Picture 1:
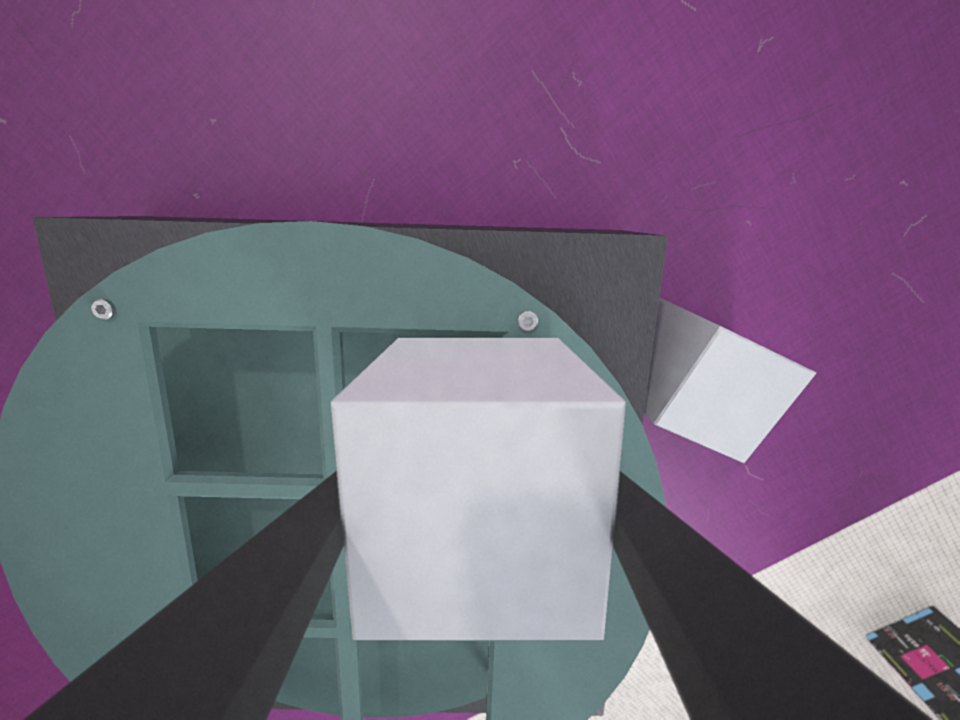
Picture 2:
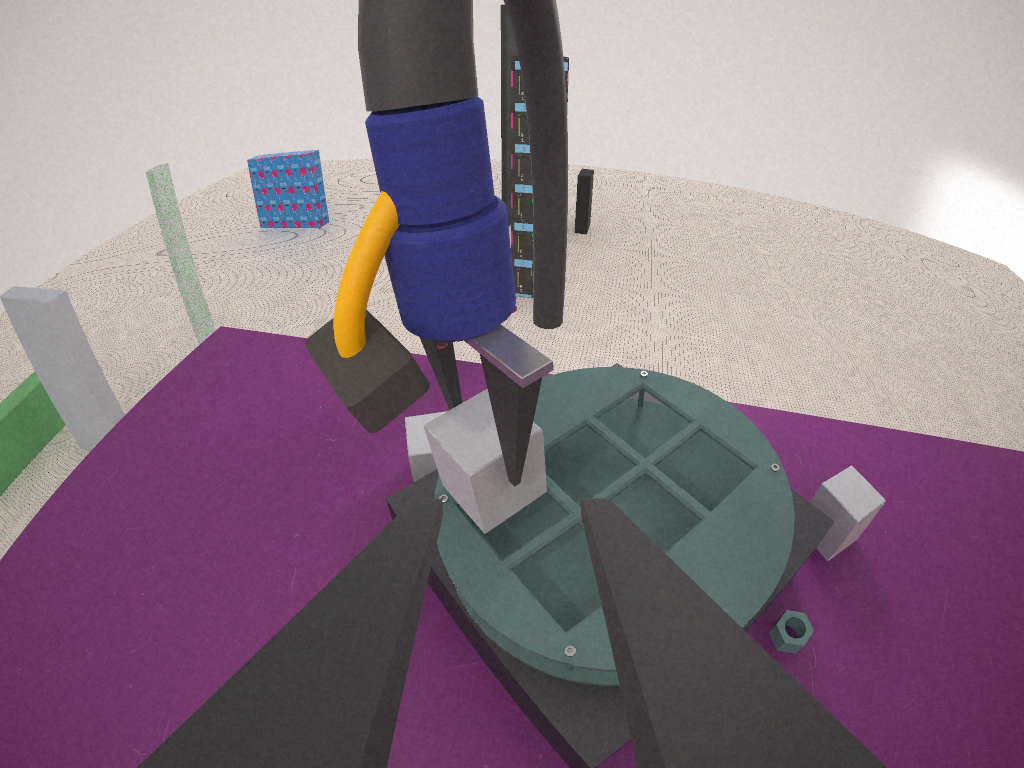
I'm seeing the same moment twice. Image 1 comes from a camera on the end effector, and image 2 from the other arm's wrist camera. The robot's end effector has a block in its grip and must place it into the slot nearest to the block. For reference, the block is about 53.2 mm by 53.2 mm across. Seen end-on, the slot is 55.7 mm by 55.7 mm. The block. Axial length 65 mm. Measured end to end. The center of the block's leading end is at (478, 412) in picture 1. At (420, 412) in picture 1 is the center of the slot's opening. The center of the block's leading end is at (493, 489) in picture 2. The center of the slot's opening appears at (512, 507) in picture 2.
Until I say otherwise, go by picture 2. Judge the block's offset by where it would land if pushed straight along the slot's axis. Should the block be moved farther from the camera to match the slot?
No
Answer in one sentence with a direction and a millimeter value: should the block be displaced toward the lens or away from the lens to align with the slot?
It should be displaced 17.7 mm toward the lens.
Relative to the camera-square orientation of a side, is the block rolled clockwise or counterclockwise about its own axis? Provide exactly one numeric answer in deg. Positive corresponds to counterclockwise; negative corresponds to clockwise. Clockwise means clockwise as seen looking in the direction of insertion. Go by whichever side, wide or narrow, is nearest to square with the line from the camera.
27
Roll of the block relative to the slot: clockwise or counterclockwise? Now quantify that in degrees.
2° counterclockwise
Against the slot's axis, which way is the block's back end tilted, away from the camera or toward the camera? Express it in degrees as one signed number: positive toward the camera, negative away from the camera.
0
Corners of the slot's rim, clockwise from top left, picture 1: (337, 332), (502, 337), (496, 485), (345, 481)
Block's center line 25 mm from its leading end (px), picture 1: (478, 443)
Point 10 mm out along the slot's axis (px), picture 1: (416, 423)
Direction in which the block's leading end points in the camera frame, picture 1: [0.00, -0.24, 0.97]
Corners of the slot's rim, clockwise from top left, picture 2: (456, 502), (520, 463), (569, 512), (502, 557)
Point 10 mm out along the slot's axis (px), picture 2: (510, 499)
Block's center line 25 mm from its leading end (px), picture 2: (489, 467)
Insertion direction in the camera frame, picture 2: [0.09, 0.74, 0.67]
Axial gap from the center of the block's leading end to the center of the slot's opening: 1.1 mm
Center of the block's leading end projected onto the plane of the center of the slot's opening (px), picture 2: (494, 490)
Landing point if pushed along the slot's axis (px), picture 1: (478, 411)
